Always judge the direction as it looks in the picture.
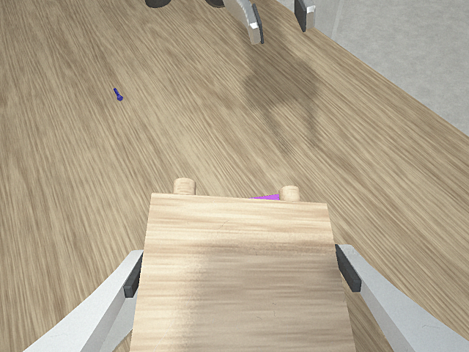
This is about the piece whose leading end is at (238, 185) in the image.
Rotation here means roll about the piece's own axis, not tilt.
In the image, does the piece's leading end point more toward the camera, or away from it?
Away

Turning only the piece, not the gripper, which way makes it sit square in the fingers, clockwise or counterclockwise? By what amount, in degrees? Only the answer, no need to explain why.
Counterclockwise, 13°
